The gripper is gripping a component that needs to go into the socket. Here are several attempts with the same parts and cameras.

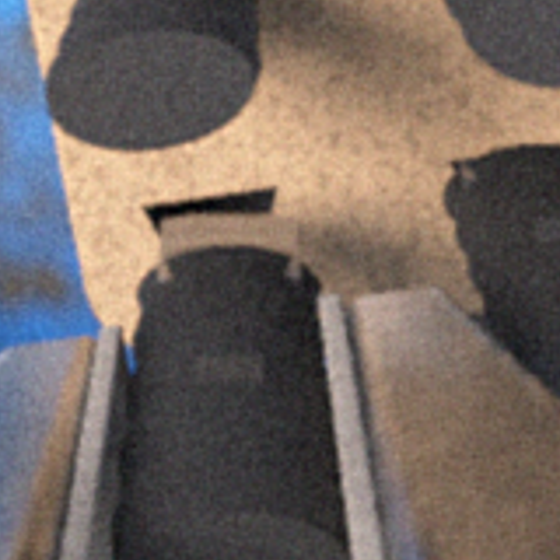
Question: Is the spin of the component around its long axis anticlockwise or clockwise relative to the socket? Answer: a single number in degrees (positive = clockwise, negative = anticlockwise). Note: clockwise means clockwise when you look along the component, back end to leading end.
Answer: +8
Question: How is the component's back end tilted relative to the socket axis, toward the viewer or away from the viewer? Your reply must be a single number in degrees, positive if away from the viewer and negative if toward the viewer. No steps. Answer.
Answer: +2
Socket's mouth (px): (215, 234)

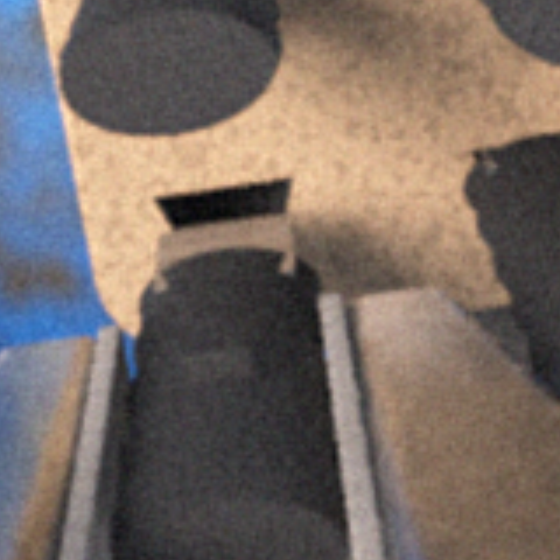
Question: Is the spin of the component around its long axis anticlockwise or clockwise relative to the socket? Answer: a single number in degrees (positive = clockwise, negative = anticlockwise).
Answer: 0
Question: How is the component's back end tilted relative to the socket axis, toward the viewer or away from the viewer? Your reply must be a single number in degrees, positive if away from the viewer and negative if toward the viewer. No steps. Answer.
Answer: 0
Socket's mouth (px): (229, 225)

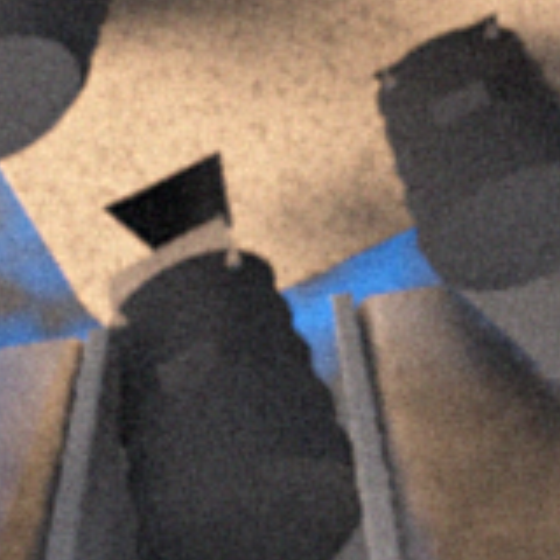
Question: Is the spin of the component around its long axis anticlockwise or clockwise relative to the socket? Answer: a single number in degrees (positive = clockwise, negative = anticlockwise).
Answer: +1
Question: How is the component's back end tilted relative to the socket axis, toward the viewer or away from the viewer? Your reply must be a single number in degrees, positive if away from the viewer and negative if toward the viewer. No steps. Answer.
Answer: -5
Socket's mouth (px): (179, 212)

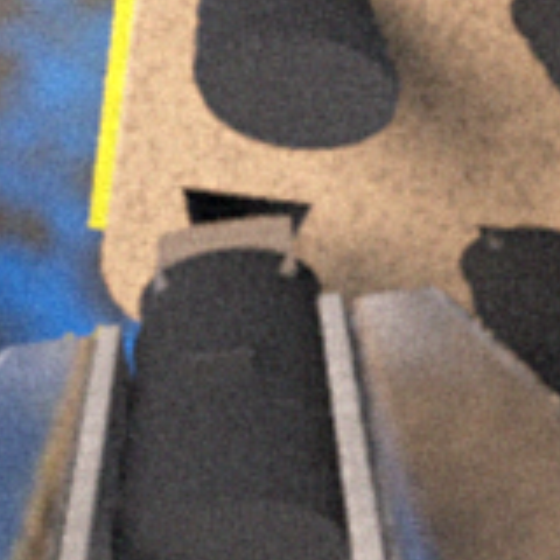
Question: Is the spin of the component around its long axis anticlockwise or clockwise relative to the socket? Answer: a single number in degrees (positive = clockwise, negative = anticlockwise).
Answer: -16
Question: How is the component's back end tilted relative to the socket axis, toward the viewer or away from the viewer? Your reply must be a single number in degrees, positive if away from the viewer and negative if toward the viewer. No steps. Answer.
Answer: 0
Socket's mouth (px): (242, 231)

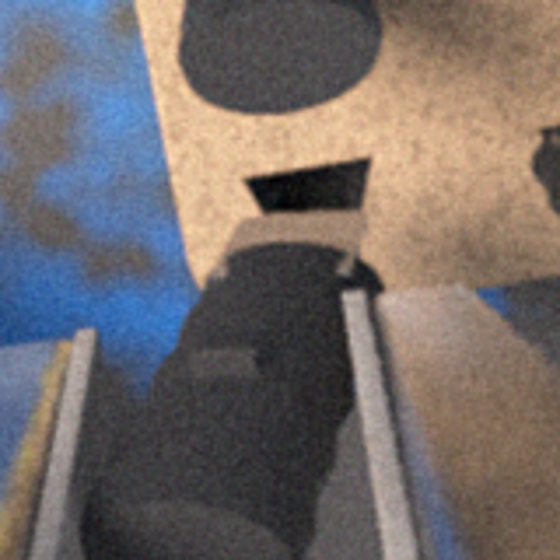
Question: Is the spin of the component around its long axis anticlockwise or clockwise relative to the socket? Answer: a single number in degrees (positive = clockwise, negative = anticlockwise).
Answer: +1
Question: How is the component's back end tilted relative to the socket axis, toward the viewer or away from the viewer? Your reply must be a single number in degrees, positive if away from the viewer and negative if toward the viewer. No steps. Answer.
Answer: 0
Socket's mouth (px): (313, 203)

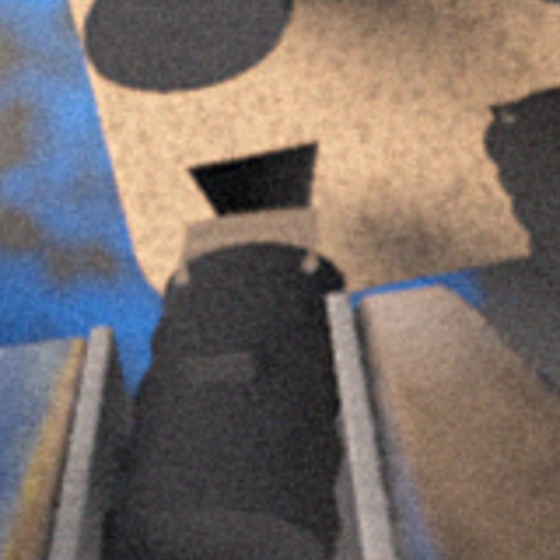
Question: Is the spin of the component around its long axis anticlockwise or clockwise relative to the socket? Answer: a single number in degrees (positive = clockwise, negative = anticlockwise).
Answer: +4
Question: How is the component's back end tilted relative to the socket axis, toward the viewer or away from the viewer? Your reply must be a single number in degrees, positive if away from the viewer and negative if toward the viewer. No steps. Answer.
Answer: +3
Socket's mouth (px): (260, 191)

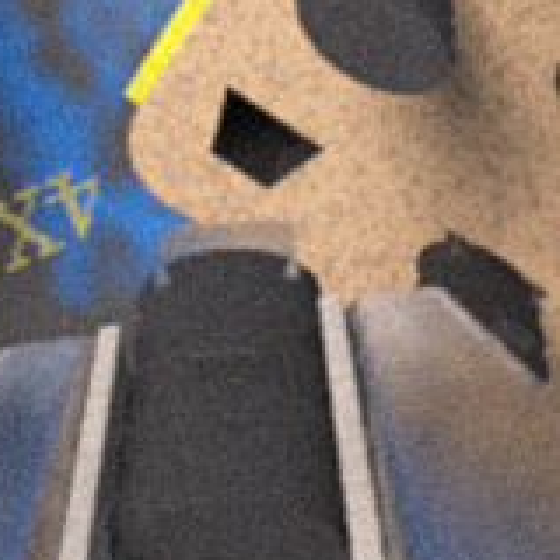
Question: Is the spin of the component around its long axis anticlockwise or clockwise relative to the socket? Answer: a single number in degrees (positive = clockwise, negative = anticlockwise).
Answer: -36
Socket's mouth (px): (257, 144)

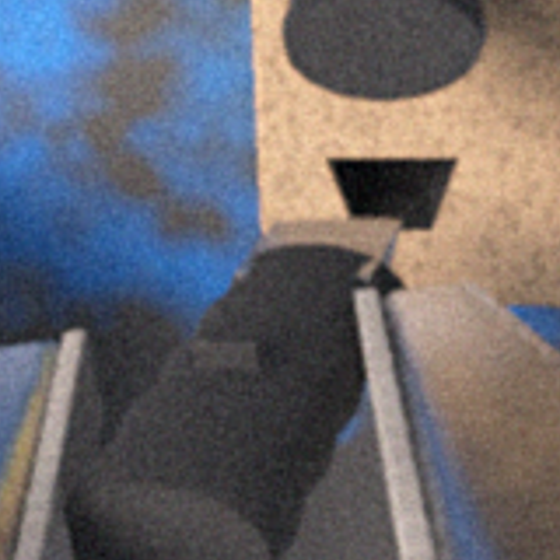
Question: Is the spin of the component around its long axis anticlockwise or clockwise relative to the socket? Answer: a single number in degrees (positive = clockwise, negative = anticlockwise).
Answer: -6
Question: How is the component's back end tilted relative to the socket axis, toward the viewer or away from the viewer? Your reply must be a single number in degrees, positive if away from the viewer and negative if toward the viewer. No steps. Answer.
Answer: +1
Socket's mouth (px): (392, 194)
